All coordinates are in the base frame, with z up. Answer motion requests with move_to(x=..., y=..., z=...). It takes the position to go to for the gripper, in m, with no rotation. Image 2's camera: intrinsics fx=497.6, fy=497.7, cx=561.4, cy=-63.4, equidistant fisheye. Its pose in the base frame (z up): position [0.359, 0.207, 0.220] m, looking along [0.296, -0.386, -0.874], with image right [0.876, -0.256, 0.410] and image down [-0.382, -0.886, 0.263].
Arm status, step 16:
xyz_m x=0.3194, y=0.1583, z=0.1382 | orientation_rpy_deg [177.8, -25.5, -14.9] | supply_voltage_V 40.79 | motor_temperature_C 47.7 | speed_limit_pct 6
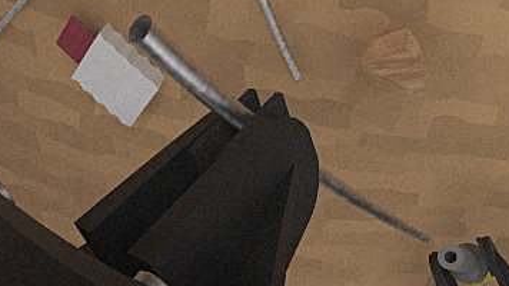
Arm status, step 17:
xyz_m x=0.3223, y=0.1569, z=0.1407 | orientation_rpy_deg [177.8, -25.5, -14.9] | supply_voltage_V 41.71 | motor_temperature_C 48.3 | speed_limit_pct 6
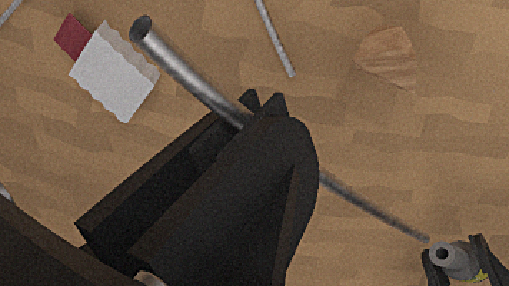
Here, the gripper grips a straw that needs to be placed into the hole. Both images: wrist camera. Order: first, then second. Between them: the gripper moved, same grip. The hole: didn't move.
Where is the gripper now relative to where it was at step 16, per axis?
x=0.0029, y=-0.0014, z=0.0025

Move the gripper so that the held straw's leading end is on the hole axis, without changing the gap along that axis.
move_to(x=0.3206, y=0.1555, z=0.1434)
